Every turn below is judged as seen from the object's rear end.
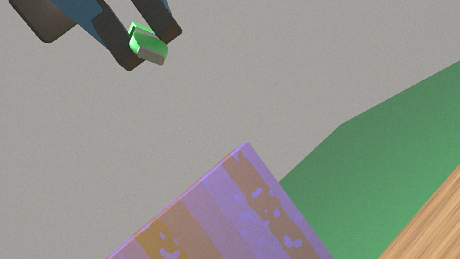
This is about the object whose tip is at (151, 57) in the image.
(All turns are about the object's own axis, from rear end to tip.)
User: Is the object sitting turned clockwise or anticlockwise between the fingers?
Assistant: Clockwise

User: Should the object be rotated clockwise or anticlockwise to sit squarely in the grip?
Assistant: Anticlockwise
